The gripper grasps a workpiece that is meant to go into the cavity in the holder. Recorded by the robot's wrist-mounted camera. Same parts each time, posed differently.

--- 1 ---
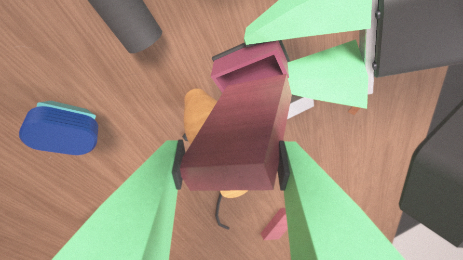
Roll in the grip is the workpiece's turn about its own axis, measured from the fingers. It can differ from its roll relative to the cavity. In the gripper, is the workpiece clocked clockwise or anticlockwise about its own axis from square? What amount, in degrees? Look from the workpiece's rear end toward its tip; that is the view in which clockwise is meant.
Anticlockwise, 20.6 degrees

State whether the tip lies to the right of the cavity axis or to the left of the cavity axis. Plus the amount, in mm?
Right, 6.3 mm

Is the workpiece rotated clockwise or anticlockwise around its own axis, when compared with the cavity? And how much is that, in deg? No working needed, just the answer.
Clockwise, 6.5 degrees

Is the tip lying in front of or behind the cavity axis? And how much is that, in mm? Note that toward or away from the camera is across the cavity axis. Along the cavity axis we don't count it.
In front, 2.0 mm

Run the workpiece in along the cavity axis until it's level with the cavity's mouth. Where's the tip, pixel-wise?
(258, 74)

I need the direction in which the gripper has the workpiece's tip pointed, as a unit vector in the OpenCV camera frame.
[0.28, -0.59, 0.76]

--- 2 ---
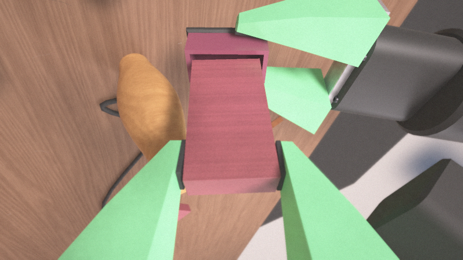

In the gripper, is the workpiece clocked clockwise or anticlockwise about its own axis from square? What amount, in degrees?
Clockwise, 0.1 degrees

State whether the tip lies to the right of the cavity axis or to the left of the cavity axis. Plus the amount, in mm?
Left, 0.4 mm

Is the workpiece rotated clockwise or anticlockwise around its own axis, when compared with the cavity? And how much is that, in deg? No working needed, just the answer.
0.0 degrees

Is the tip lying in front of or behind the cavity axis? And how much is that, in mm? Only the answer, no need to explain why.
In front, 0.2 mm

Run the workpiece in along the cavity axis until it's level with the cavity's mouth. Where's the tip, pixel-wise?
(226, 67)

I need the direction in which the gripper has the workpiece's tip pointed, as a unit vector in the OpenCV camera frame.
[-0.04, -0.79, 0.61]

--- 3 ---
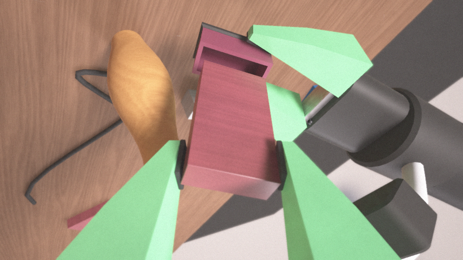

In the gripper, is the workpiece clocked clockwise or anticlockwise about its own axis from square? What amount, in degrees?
Clockwise, 18.5 degrees

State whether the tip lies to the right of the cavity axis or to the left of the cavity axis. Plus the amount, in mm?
0.0 mm

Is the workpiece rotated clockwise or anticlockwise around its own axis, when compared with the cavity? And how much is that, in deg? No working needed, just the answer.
0.0 degrees

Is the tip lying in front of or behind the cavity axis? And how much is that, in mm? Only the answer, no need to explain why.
Behind, 0.2 mm

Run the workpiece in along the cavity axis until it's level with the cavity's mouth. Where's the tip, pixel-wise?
(231, 68)

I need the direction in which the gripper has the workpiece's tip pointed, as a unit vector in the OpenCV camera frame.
[0.01, -0.71, 0.70]
